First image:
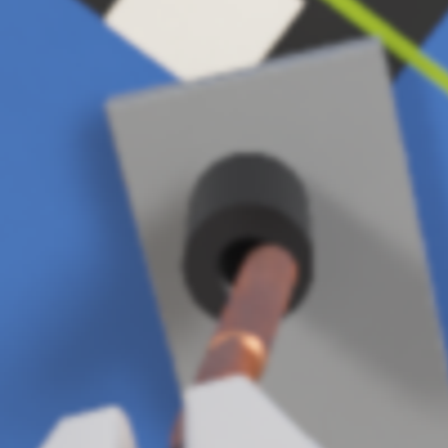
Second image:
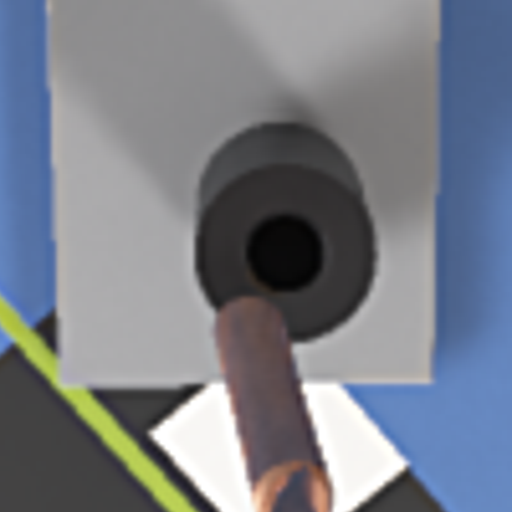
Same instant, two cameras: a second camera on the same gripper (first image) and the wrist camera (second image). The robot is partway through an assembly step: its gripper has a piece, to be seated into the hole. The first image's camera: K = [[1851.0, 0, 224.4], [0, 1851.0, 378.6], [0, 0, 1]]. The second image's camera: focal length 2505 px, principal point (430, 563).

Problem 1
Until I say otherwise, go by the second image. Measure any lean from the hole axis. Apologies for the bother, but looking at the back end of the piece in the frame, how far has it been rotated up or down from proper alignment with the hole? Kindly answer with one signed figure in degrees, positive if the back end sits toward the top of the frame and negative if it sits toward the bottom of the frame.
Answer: -6°

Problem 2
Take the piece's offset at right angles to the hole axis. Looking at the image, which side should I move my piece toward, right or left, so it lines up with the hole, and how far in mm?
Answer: Right, 3.0 mm

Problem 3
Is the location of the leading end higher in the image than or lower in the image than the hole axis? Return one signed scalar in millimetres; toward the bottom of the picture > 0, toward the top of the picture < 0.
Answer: 2.9

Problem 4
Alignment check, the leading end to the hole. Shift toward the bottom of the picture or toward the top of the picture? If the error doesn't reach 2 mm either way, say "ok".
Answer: Up

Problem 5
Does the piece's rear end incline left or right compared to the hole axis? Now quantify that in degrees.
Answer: Right, 5°

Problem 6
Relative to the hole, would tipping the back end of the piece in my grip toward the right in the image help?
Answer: No

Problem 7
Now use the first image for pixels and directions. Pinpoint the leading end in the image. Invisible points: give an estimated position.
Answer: (270, 270)

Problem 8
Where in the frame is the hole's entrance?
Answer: (248, 266)

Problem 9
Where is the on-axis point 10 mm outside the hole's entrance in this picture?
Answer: (248, 300)

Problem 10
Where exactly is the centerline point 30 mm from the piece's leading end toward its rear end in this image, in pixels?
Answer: (235, 360)

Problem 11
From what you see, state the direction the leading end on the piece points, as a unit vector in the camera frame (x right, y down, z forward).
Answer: [0.12, -0.30, 0.95]

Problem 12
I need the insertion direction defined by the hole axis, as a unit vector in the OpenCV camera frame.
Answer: [0.01, -0.39, 0.92]

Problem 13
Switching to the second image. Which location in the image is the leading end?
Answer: (248, 328)

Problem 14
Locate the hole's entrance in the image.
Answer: (285, 255)

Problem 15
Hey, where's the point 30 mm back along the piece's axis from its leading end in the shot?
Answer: (293, 498)

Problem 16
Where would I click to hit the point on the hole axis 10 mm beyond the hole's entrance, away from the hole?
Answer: (289, 284)

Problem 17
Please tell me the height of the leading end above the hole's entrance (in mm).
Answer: 11.0 mm

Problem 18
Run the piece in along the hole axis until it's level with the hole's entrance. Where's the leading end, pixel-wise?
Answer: (246, 293)

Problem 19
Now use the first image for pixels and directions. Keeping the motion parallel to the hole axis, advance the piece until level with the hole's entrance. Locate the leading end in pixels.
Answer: (269, 234)
